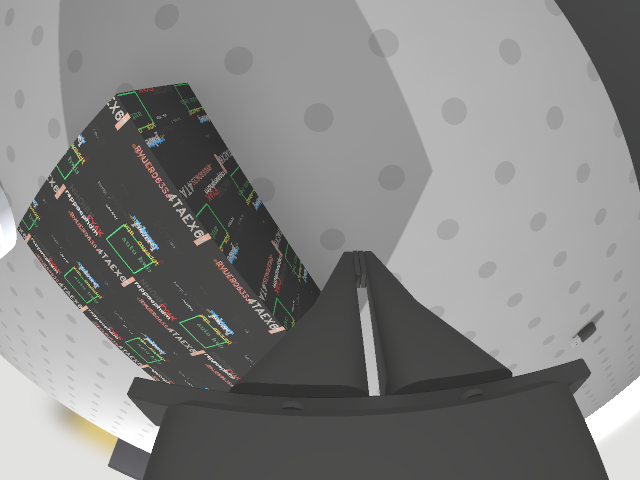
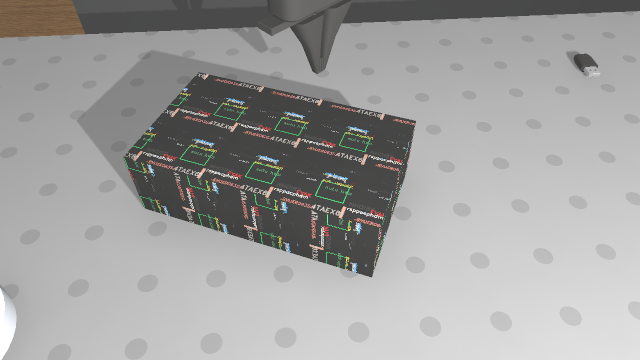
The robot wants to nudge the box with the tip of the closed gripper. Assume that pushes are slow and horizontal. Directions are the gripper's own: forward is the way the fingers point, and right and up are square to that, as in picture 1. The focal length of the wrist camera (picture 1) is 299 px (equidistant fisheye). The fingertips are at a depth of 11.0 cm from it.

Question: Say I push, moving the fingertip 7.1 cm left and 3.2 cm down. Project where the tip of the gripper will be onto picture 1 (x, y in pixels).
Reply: [199, 313]

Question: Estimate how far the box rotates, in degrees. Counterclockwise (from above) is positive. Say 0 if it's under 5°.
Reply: 0

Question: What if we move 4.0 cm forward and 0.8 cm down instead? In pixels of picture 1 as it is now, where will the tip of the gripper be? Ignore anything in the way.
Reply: [350, 225]
